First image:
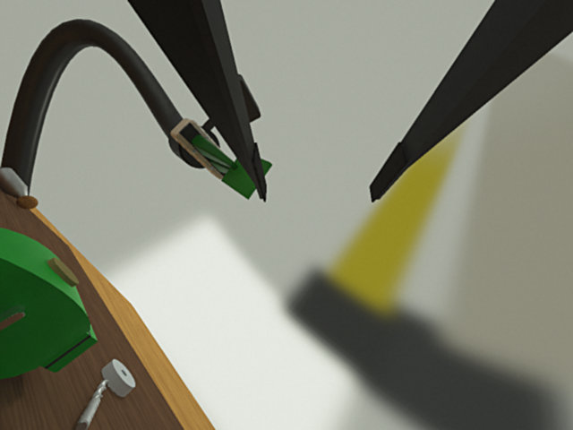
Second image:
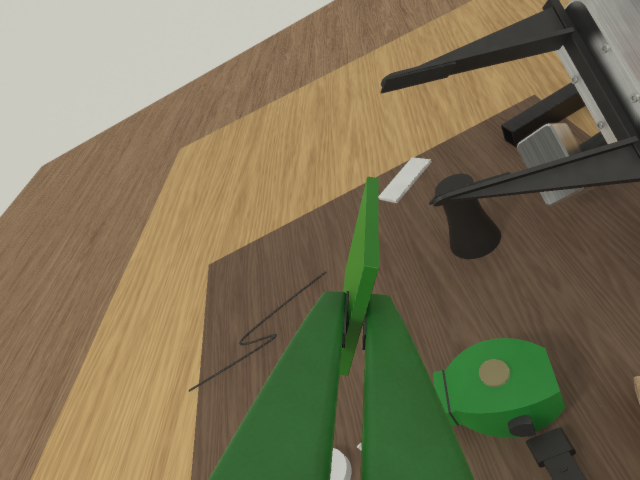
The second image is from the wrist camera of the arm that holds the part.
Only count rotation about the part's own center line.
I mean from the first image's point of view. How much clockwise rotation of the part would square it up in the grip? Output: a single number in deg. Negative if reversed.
9

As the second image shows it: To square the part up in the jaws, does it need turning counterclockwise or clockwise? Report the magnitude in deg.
counterclockwise, 9 degrees
